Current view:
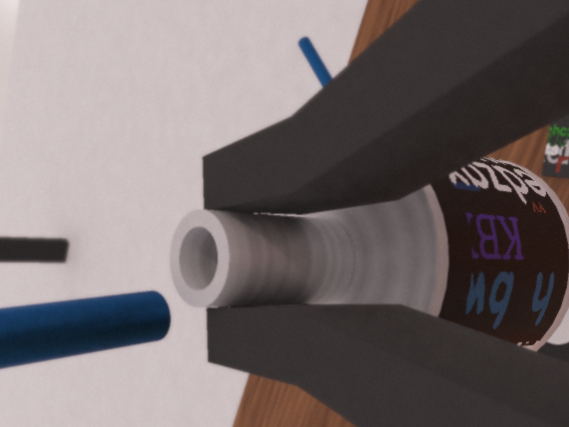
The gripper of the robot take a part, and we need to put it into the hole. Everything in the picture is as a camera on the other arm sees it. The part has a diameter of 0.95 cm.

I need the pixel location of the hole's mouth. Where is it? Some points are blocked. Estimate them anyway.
[197, 258]
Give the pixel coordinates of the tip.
[153, 315]
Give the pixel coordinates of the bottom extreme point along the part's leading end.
[155, 341]
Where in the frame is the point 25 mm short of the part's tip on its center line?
[35, 333]
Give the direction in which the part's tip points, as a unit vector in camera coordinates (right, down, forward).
[0.70, -0.10, 0.71]
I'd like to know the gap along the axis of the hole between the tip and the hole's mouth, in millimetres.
2 mm
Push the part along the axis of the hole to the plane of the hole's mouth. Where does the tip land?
[163, 315]
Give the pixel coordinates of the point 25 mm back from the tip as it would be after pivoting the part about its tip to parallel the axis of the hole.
[27, 320]
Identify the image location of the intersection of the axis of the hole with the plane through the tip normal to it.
[187, 258]
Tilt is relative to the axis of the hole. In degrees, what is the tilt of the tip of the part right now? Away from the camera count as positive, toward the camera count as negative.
+6.3°
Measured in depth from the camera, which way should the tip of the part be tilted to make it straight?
Toward the camera
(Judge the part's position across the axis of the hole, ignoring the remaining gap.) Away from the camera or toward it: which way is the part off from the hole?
away
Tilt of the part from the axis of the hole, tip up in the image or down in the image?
up
